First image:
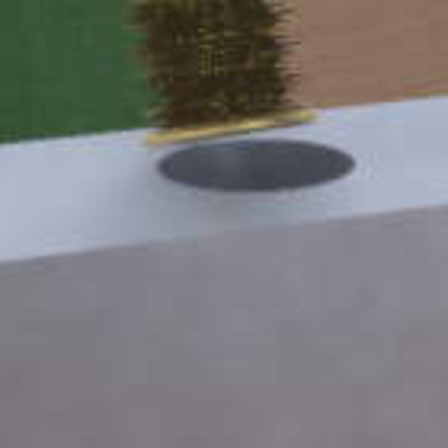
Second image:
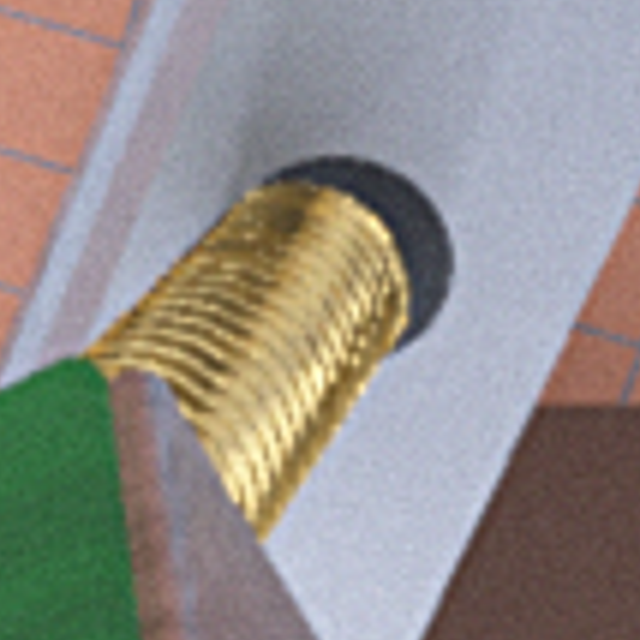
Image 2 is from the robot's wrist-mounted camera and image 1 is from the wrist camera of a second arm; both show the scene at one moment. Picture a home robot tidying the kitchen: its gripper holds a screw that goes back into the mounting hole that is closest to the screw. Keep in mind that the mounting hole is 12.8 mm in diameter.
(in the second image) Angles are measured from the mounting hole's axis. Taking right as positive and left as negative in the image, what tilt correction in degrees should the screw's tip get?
-15°

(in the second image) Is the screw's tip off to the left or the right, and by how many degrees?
The right, 15°

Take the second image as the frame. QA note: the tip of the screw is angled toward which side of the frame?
Right

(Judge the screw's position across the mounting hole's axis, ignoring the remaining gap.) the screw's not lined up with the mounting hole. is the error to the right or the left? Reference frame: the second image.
to the left

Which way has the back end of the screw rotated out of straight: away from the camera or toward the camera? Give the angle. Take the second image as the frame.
Toward the camera, 3°

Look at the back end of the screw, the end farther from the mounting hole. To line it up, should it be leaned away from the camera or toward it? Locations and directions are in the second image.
Away
